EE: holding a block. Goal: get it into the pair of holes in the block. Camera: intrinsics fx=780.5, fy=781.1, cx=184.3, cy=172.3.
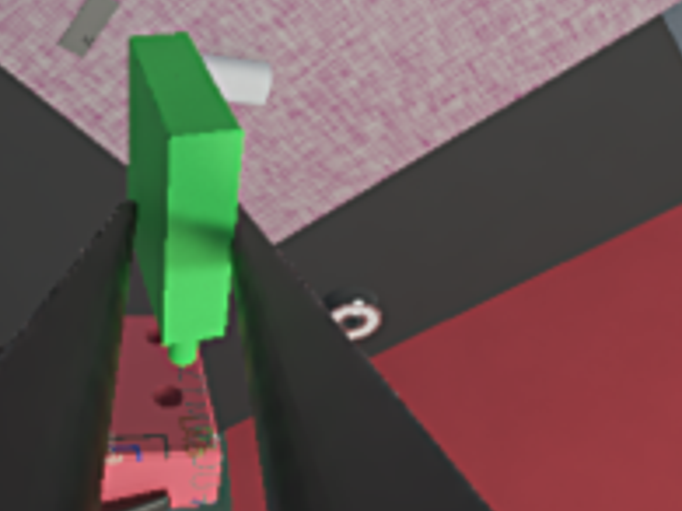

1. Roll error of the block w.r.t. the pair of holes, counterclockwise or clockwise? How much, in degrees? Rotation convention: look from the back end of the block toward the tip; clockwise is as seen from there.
counterclockwise, 7°
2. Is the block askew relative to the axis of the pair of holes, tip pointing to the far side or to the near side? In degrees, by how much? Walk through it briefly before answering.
Tip at [170, 320]
50 mm back along its center line: [178, 129]
If it were straight, that would be at [186, 113]
The difference has a component of 14.9 px to the near side
At about 2.36 px/mm, that's 14.9 / 2.36 = 6.3 mm
Its back end leans asin(6.3 / 50) = 7° that way, so its tip points to the far side
Final answer: far side, 7°
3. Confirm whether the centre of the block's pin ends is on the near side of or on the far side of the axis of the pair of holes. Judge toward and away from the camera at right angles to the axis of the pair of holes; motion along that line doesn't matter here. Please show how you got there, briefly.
Tip at [170, 320], pair of holes at [162, 364]
Gap along the axis ≈ 16.5 mm
Pushed straight in, it lands at [166, 376]
Its miss has a component of 11.4 px to the near side
Scale that way ≈ 3.08 px/mm
Offset = 11.4 / 3.08 = 3.7 mm
Final answer: near side
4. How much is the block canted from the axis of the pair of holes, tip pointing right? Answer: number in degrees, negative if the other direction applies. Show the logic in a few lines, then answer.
Tip at [170, 320]
50 mm back along its center line: [178, 129]
If it were straight, that would be at [186, 113]
The difference has a component of 6.5 px left
At about 5.44 px/mm, that's 6.5 / 5.44 = 1.2 mm
Its back end leans asin(1.2 / 50) = 1° that way, so its tip points right
Final answer: +1
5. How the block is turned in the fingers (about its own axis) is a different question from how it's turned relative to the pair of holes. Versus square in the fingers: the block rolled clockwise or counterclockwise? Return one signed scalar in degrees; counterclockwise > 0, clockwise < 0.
+14
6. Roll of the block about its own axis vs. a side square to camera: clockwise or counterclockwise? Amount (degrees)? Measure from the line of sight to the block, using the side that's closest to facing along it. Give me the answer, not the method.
counterclockwise, 15°
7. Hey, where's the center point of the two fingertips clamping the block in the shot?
[180, 208]
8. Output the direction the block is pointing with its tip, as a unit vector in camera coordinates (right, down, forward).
[-0.04, 0.80, 0.60]
